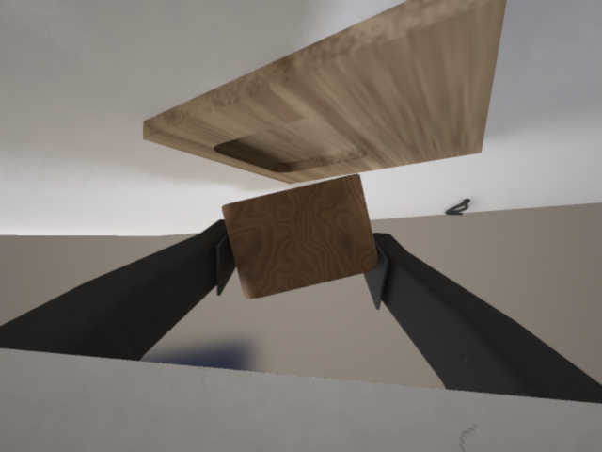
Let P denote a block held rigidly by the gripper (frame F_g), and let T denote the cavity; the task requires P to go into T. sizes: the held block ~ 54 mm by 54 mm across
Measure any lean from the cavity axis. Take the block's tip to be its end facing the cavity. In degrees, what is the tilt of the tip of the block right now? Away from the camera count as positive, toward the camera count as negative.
-7.4°

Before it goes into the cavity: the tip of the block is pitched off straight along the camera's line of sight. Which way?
Toward the lens

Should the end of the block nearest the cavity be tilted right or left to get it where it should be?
right

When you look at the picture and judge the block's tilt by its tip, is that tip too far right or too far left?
The tip is too far left.

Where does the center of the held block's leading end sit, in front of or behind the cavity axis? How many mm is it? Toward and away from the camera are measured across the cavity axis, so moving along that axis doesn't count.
0.3 mm behind

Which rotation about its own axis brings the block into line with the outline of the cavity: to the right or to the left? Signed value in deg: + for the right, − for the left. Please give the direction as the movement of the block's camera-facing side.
-31.5
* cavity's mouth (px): [294, 153]
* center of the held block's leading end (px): [291, 192]
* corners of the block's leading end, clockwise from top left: [217, 205], [362, 171], [338, 184], [244, 206]
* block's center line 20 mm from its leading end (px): [301, 235]
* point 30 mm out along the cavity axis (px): [296, 218]
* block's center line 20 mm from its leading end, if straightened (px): [292, 237]
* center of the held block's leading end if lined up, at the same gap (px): [295, 192]
